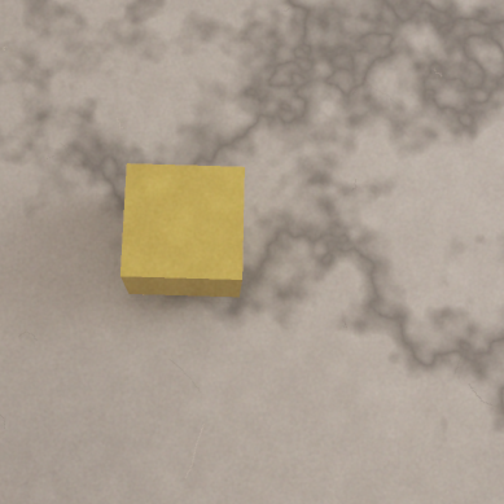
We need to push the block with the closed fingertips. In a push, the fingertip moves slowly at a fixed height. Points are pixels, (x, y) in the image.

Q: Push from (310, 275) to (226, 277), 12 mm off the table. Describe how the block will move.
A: It slides, and turns clockwise by about 25° (seen from above).
